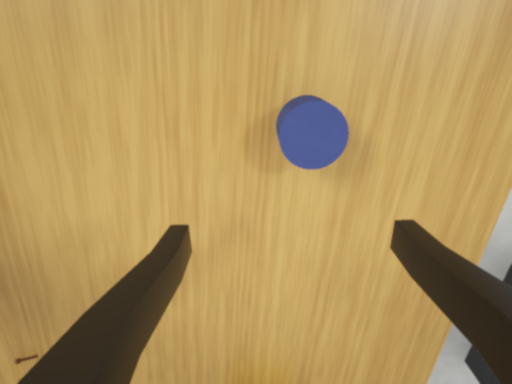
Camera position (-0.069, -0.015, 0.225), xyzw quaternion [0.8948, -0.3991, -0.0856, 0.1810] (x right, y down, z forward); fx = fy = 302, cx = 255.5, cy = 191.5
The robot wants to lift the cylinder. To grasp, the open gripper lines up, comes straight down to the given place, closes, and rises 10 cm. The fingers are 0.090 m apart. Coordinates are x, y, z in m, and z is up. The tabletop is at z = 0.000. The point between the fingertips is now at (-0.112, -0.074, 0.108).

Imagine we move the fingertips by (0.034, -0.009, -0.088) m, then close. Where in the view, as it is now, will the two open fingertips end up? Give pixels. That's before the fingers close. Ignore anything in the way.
(257, 146) and (388, 143)

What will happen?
It's held firmly, and lifts cleanly.

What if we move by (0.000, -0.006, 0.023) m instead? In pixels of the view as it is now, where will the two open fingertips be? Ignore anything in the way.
(191, 279) and (427, 275)

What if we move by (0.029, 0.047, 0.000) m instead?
(137, 118) and (374, 111)
